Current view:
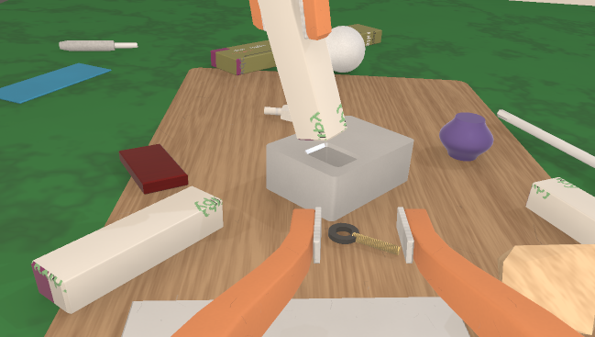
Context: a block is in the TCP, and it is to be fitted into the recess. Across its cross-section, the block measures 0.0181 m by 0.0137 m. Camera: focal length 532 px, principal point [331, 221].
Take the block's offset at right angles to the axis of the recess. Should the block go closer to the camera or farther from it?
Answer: Farther
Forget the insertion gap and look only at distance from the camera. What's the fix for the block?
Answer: Move it away from the camera.
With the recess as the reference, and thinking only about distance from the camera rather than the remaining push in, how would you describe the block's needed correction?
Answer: Further from the camera
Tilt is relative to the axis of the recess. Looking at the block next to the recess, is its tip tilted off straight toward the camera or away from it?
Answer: Its tip is tilted off toward the camera.
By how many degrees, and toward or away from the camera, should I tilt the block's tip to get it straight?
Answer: 6 degrees, away from the camera.
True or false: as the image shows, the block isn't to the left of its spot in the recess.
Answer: False
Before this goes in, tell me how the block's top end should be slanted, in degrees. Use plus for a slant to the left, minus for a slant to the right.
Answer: -18°
